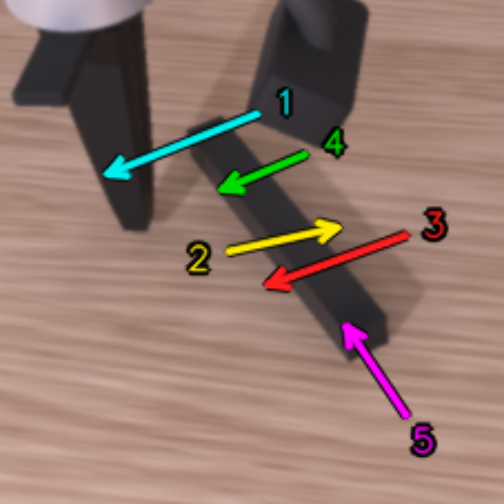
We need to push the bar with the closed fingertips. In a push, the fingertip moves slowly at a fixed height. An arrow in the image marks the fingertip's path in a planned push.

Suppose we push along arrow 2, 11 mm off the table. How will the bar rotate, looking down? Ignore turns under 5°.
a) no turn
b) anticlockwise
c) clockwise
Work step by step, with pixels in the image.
The push goes from (228, 251) to (337, 227).
In the image, it goes mostly right.
The center of mass is at (280, 229). Projected to the push's height, it's at (279, 225).
The push's line passes below the center of mass.
Pushing right, below the center of mass, turns it counterclockwise.
Answer: b
